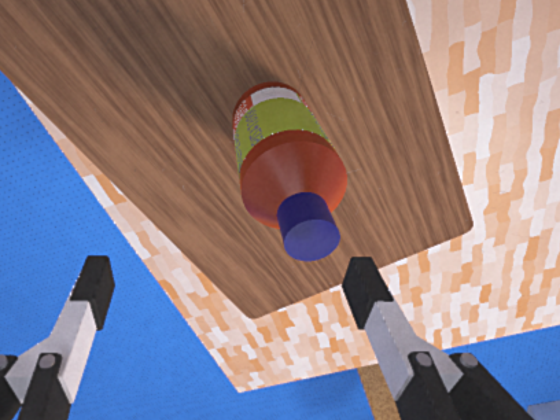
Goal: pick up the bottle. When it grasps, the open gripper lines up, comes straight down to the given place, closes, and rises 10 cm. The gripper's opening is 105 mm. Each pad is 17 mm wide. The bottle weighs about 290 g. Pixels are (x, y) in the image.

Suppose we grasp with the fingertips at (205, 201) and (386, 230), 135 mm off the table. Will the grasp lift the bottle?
Yes
